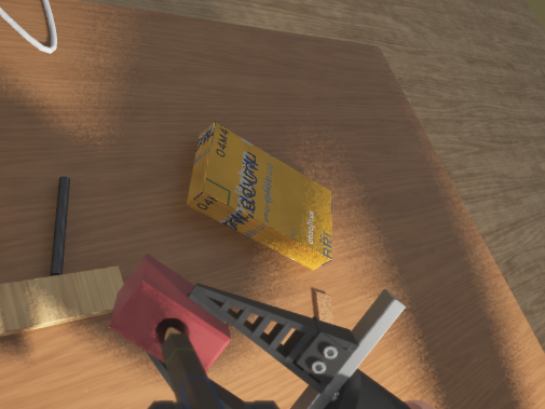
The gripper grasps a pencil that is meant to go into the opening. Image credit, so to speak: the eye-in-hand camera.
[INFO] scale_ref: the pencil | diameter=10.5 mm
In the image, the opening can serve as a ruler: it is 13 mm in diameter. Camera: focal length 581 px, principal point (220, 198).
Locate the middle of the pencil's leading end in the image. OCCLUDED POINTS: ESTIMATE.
(169, 327)

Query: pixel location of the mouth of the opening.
(171, 333)

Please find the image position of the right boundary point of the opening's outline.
(186, 333)

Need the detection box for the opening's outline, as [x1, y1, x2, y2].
[155, 318, 186, 348]

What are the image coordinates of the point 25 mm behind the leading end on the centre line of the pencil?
(177, 348)

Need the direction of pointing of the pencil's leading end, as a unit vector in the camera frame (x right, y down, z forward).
[-0.19, -0.04, 0.98]

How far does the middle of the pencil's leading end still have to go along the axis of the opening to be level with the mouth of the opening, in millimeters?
29 mm

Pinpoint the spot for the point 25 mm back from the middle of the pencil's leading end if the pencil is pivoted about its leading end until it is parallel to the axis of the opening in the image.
(169, 359)

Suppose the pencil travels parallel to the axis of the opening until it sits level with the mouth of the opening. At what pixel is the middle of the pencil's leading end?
(169, 298)

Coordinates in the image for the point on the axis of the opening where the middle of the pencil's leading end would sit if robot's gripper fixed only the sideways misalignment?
(171, 366)

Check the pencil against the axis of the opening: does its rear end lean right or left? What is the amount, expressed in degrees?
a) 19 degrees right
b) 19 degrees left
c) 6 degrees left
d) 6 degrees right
d

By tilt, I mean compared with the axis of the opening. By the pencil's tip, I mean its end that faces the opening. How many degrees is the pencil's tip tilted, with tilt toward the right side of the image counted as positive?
-6°

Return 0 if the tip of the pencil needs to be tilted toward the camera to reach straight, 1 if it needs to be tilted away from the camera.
0

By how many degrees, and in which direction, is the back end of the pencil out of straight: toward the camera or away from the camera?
8°, toward the camera

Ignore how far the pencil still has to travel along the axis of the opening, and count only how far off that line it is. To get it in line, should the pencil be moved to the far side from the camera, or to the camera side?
To the far side from the camera, 15 mm.
